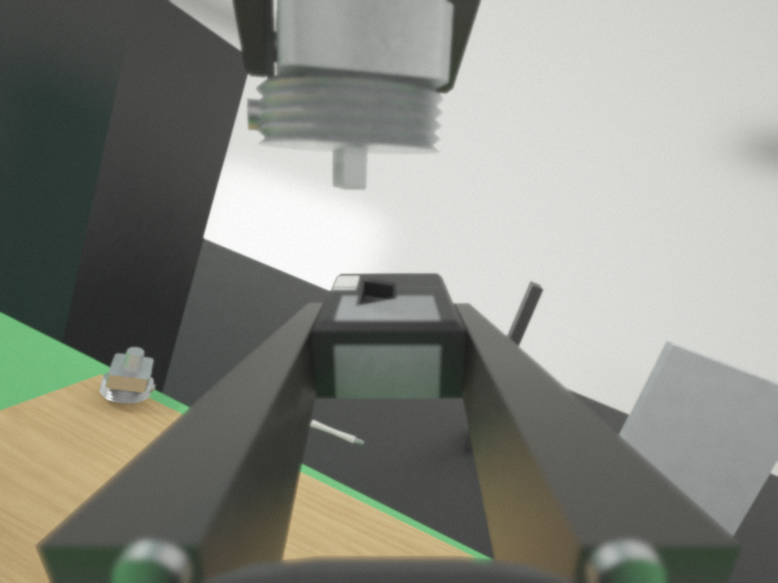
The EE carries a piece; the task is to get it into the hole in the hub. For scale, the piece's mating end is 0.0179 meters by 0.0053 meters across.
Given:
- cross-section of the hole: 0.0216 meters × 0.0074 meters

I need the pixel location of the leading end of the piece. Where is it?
[349, 188]

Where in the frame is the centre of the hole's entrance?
[377, 290]

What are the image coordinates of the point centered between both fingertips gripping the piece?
[349, 84]

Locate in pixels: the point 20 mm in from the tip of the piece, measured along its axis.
[351, 90]

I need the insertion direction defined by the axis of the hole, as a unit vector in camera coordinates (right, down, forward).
[0.00, 0.96, 0.29]

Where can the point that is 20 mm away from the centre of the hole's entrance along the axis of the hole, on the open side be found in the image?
[377, 204]

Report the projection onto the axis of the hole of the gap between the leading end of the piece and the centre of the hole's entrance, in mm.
23.4

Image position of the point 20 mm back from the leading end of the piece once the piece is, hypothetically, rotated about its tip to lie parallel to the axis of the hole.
[347, 89]

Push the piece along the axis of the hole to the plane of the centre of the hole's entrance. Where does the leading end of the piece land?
[352, 290]

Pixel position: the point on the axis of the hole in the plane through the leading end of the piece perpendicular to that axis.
[377, 188]

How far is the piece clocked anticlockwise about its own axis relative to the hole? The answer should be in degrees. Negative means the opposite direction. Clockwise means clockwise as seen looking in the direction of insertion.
14

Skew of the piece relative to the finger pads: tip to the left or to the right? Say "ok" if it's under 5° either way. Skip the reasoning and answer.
ok

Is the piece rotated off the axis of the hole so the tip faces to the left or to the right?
Left

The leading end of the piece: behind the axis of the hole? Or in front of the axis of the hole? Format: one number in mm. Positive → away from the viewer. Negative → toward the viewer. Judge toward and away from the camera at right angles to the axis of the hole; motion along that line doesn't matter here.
0.0

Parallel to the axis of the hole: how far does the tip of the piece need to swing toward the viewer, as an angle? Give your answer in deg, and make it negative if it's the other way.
-2
